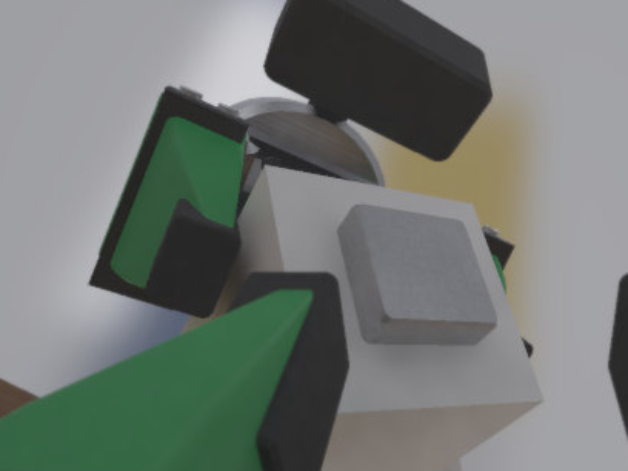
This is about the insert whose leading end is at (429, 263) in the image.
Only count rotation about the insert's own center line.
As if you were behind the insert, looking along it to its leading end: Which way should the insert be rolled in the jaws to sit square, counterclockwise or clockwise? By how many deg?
Counterclockwise, 18°
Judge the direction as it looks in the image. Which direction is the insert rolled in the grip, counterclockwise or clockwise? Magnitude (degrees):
Counterclockwise, 18°
